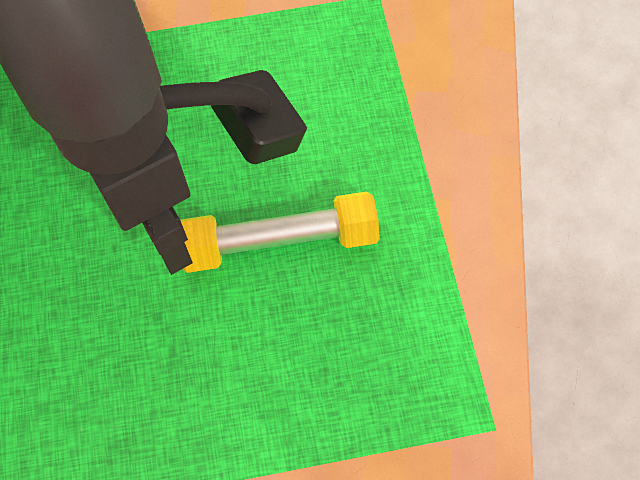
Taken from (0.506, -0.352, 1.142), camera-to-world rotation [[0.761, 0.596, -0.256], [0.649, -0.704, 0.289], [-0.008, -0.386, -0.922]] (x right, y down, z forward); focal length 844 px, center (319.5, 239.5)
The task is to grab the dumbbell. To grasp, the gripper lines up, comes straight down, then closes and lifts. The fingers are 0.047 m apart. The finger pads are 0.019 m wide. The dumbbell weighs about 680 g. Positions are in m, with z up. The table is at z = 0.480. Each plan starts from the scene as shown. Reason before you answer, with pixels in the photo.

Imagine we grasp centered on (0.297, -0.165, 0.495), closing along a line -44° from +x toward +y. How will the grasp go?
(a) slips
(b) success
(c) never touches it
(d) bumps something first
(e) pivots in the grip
Open fingertips: (278, 207) and (282, 258)
Their height above the table: 0.015 m
Way in: clear.
The fingers overlap it by 0.018 m from their tips.
Width at the pads: 0.024 m
Once gripped, the pads press on it head-on.
Weight: about 680 g
Center of mass: (278, 231), 0.002 m horizontally from the middle of where it's gripped
The pads can hold that.
Answer: b

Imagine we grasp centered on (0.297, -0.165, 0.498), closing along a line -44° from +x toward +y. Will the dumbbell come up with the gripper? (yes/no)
Open fingertips: (278, 206) and (283, 258)
Their height above the table: 0.018 m
Way in: clear.
The fingers overlap it by 0.015 m from their tips.
Width at the pads: 0.024 m
Once gripped, the pads press on it head-on.
Weight: about 680 g
Center of mass: (278, 231), 0.002 m horizontally from the middle of where it's gripped
The pads can hold that.
Answer: yes

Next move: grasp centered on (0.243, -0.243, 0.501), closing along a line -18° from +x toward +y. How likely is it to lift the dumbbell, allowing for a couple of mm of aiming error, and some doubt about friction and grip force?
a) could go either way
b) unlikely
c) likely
Open fingertips: (155, 235) and (181, 280)
Their height above the table: 0.021 m
Way in: clear.
The fingers overlap it by 0.016 m from their tips.
They meet a corner or a slope.
That's too steep for friction to hold.
Answer: b
